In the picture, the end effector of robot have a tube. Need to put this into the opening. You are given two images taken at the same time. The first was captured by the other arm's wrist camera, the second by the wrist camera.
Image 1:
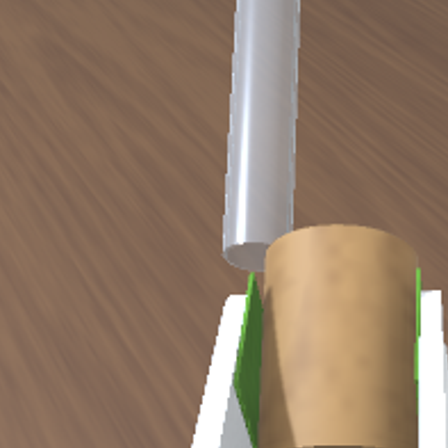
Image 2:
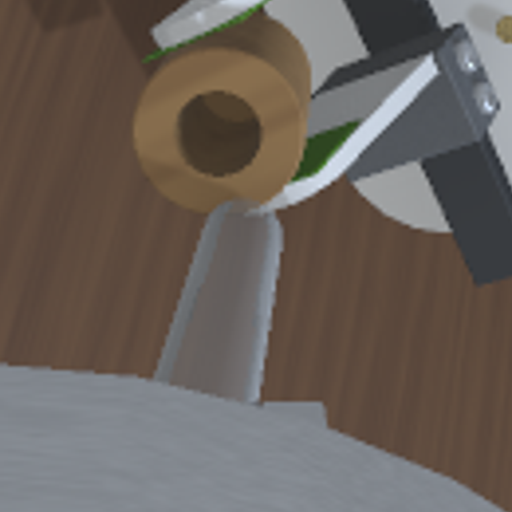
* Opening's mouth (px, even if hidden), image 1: (342, 258)
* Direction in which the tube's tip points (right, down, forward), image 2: [0.04, -0.37, 0.93]
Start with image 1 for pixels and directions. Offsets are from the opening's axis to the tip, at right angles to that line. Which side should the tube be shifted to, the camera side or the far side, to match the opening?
The camera side, 5.0 mm.
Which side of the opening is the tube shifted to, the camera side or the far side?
The far side, 5.0 mm.
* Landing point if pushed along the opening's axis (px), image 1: (256, 268)
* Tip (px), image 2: (242, 236)
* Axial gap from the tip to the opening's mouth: 1.8 mm
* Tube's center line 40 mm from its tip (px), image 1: (267, 31)
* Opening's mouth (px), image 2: (217, 134)
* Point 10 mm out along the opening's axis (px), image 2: (209, 154)
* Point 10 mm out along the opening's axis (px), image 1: (343, 197)
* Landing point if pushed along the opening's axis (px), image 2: (244, 232)
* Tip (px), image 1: (257, 257)
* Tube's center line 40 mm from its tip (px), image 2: (211, 368)
